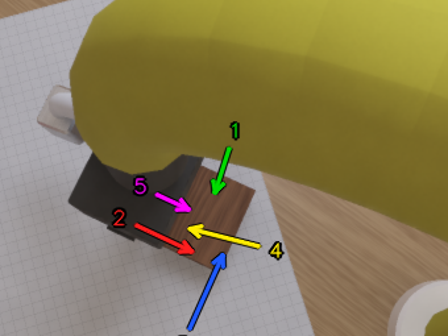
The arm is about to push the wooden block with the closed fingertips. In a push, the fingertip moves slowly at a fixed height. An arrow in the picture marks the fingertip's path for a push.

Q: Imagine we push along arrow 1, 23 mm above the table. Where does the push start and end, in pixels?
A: From (229, 148) to (215, 192)

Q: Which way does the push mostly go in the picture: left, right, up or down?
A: down

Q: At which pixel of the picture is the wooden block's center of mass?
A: (206, 218)

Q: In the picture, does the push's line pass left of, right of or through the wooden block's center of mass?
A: Through it

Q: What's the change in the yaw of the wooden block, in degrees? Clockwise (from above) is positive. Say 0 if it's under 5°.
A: 0
